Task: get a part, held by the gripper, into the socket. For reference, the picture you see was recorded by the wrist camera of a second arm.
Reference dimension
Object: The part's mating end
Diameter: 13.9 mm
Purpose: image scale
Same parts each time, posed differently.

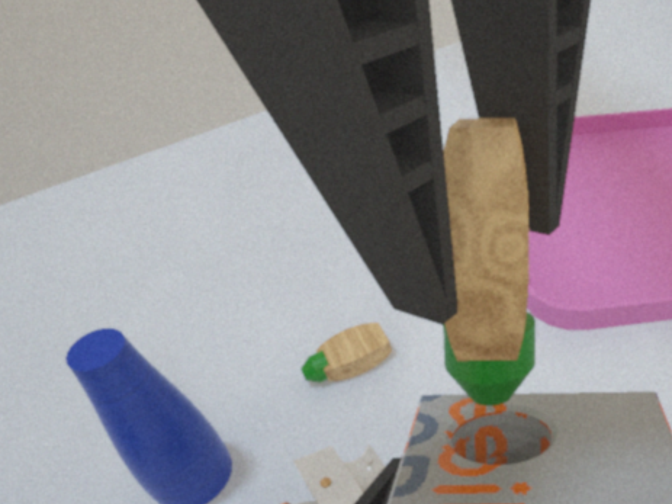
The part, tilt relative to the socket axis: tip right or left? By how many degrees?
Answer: 0 deg
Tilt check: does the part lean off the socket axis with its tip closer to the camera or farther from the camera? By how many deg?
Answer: 0 deg
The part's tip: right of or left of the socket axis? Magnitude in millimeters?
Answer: 1.5 mm left
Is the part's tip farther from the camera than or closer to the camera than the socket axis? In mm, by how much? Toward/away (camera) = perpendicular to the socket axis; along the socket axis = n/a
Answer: 1.4 mm farther
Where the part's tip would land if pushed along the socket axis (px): (491, 428)

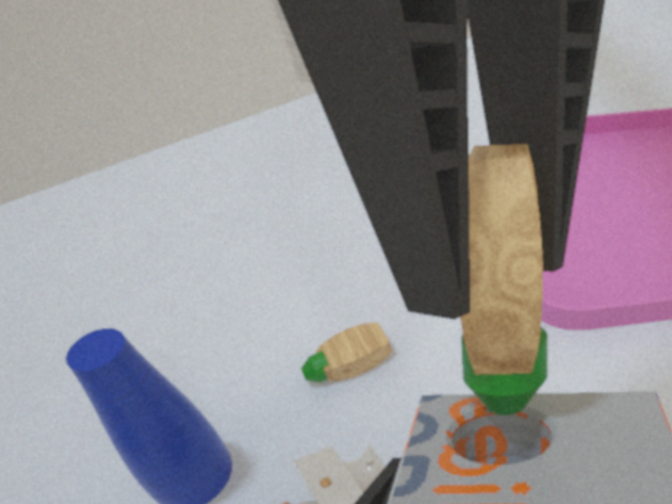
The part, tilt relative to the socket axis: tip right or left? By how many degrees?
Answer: 1 deg right
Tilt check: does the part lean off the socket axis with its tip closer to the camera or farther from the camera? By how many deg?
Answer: 1 deg farther
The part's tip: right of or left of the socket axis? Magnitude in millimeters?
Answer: 0.8 mm right
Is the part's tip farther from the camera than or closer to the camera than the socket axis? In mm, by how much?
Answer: 6.6 mm farther
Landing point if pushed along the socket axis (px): (506, 410)

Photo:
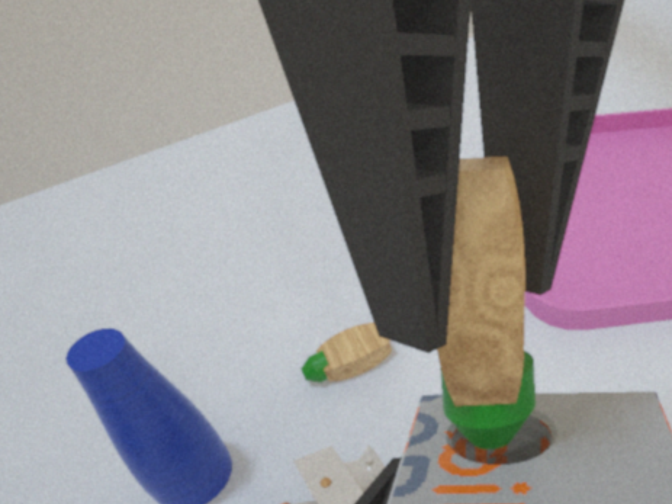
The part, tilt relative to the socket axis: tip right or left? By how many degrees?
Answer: 2 deg right
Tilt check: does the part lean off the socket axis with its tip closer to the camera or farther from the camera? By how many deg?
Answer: 1 deg closer
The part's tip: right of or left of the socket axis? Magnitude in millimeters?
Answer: 1.6 mm left
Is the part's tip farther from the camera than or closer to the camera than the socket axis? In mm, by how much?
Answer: 2.0 mm closer
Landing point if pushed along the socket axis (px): (491, 439)

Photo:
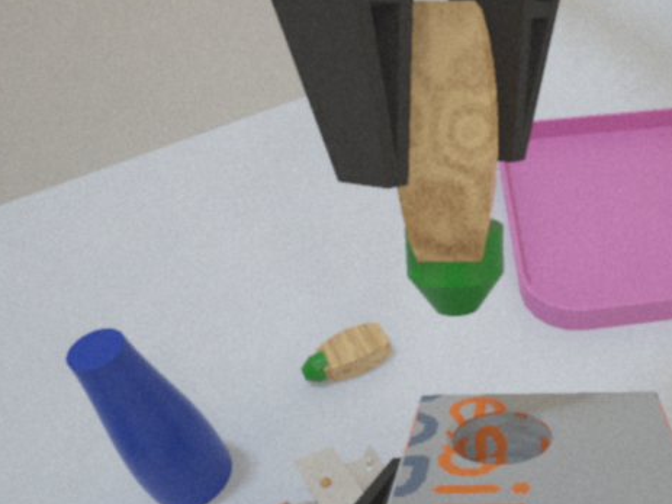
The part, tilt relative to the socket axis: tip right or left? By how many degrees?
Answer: 0 deg
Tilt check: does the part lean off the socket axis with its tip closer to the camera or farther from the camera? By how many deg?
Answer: 0 deg
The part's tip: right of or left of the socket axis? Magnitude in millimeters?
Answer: 6.1 mm left
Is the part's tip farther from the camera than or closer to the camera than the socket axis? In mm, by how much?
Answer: 0.4 mm closer
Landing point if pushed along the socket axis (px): (462, 436)
